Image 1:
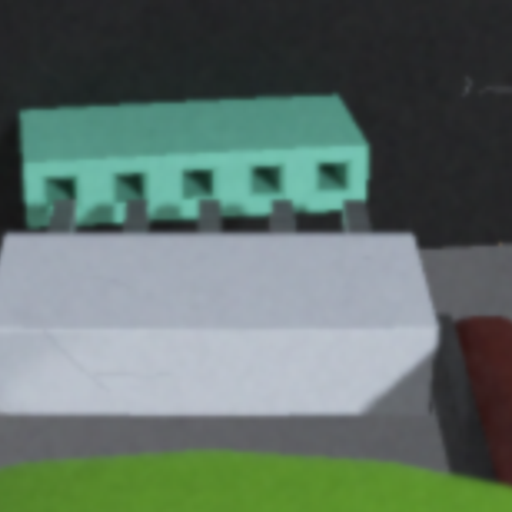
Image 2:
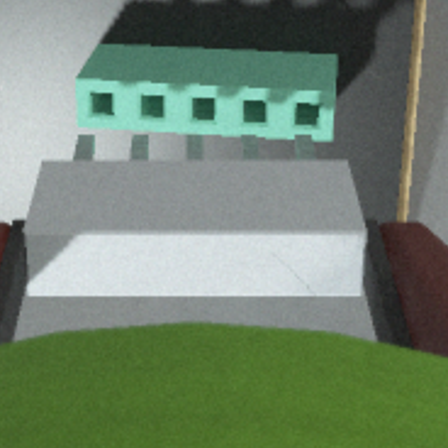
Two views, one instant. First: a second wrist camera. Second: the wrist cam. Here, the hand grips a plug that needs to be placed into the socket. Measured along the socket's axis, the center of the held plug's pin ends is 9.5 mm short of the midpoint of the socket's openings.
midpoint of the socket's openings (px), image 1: (198, 185)
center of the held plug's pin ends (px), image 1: (209, 209)
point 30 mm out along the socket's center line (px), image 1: (237, 305)
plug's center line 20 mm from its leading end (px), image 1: (209, 291)
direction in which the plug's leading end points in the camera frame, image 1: [0.00, -0.45, 0.89]
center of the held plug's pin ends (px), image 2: (194, 141)
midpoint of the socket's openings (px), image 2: (203, 109)
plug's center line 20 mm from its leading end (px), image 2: (194, 203)
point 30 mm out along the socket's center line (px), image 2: (173, 194)
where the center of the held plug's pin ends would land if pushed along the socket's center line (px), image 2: (203, 117)
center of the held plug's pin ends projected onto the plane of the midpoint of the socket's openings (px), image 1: (198, 176)
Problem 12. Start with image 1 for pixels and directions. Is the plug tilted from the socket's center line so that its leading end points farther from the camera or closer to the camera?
farther
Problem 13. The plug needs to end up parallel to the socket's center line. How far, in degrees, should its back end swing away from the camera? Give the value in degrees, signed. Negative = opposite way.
3
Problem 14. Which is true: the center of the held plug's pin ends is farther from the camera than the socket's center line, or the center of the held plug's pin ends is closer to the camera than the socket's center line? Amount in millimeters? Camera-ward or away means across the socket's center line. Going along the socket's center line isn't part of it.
1.2 mm closer
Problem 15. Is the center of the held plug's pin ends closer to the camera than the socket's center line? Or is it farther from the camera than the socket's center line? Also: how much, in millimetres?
1.2 mm closer
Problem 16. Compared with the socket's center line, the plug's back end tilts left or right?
left
